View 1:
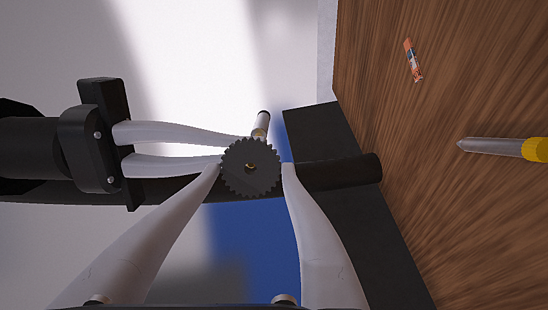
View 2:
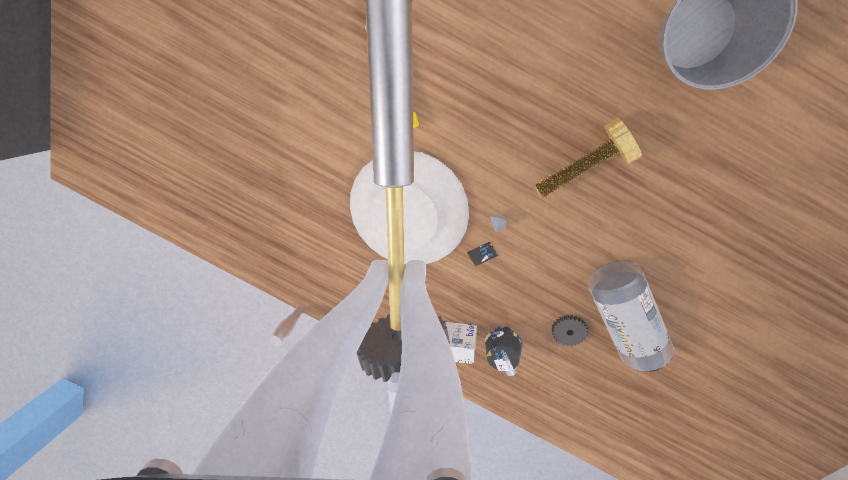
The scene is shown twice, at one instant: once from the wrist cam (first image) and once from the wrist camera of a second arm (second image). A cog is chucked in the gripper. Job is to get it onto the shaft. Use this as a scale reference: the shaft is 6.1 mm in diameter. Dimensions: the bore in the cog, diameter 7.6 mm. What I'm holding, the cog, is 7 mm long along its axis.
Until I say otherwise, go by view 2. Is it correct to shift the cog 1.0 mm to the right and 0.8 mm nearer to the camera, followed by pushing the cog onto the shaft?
Not yet. That move goes the wrong way. Swing the cog's tail end 11° to the left, pivoting on its leading end. Move the cog 1.0 mm to the left and 0.8 mm nearer to the camera. Then guide it straight on.
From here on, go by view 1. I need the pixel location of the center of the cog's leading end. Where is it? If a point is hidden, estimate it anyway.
(251, 165)
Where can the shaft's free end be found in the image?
(250, 164)
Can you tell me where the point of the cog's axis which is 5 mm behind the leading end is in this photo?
(250, 167)
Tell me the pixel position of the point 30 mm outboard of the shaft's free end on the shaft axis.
(244, 188)
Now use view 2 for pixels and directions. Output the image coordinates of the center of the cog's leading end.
(401, 334)
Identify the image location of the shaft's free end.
(398, 328)
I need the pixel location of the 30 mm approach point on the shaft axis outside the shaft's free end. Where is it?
(400, 389)
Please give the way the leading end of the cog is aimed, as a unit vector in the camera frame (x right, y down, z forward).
[-0.19, -0.92, -0.35]
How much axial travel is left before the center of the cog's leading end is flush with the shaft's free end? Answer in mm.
3.6 mm
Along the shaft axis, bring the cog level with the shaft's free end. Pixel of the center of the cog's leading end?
(400, 327)
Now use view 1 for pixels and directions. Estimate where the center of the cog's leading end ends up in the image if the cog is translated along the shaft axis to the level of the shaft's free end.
(252, 163)
